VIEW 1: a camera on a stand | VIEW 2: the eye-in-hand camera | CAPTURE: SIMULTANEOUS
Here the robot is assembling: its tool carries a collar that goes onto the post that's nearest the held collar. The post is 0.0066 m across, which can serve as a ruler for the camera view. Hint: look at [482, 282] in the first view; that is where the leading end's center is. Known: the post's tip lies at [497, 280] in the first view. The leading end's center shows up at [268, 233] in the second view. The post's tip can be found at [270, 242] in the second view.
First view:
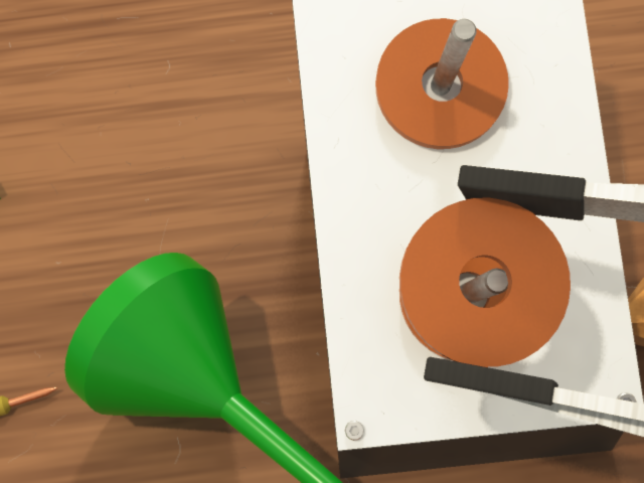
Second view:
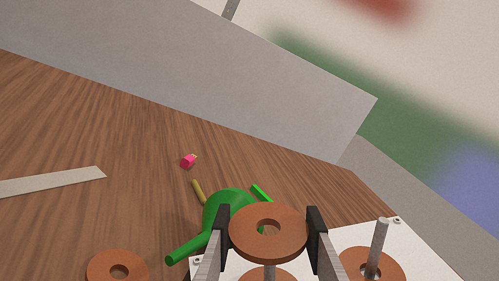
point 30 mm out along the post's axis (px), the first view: [525, 268]
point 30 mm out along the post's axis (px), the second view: [272, 195]
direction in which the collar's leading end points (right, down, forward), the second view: [0.01, 0.89, 0.46]
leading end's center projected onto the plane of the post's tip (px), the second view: [267, 236]
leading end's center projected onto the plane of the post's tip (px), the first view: [480, 283]
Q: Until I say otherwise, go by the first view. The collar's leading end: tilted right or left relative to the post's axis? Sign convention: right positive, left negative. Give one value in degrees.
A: 0
